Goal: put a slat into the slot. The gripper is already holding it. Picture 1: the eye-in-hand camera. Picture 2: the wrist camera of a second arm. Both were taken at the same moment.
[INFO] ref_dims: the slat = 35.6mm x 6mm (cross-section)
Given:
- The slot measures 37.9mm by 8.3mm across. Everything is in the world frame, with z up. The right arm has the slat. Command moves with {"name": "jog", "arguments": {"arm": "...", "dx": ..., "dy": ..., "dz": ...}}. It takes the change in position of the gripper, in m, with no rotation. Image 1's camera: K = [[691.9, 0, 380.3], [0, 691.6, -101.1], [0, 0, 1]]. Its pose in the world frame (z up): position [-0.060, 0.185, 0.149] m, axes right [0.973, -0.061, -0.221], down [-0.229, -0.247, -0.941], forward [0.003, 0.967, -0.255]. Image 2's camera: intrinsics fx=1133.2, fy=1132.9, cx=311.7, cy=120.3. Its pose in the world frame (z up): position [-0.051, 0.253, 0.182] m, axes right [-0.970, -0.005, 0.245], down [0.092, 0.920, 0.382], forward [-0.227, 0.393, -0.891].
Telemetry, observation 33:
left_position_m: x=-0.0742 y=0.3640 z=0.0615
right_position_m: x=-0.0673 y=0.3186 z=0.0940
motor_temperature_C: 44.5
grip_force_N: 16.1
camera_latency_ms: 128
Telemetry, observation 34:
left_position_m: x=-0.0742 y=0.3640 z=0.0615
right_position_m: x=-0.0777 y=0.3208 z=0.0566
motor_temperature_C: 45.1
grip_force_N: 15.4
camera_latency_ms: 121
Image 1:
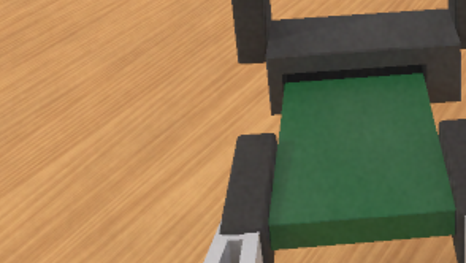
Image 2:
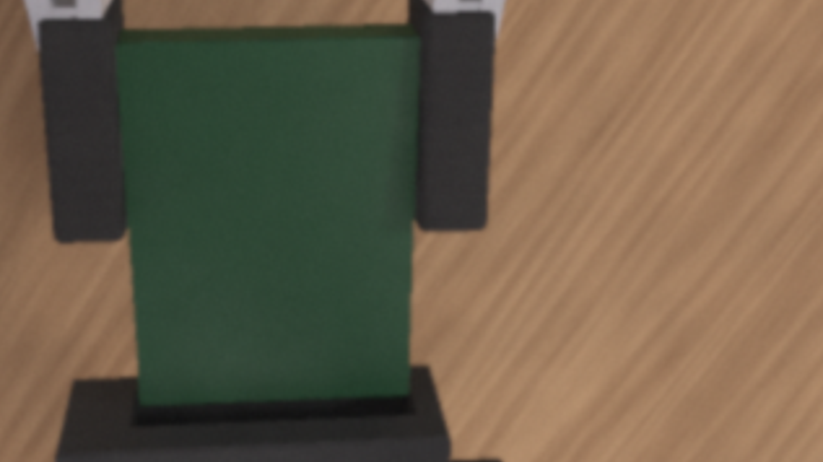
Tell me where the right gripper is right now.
x=-0.0777 y=0.3208 z=0.0566
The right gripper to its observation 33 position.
{"name": "jog", "arguments": {"arm": "right", "dx": 0.0104, "dy": -0.0022, "dz": 0.0374}}
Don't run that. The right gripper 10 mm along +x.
{"name": "jog", "arguments": {"arm": "right", "dx": 0.0100, "dy": 0.0000, "dz": 0.0000}}
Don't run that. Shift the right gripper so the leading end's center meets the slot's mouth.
{"name": "jog", "arguments": {"arm": "right", "dx": 0.0002, "dy": 0.0023, "dz": 0.0001}}
